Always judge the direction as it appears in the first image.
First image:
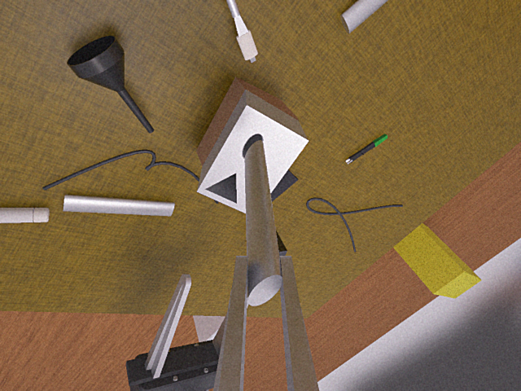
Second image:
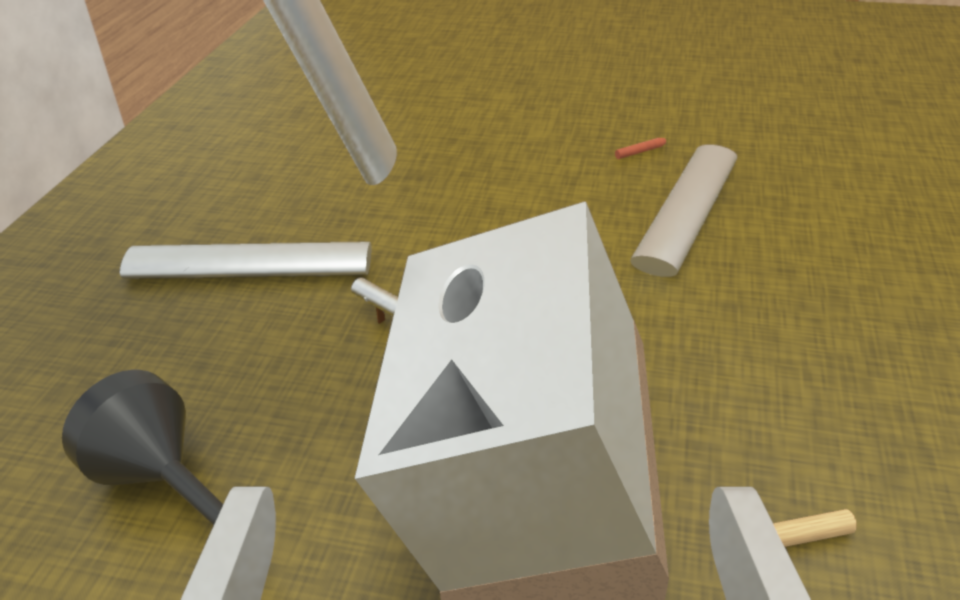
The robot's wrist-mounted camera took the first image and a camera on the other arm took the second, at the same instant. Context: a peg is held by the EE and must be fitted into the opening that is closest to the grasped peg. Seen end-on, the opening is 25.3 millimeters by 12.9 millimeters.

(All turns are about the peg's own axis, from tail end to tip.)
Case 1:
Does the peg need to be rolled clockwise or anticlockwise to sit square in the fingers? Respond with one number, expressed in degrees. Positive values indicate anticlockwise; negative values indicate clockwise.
30

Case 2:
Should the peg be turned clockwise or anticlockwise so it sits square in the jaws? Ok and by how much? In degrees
anticlockwise, 30°
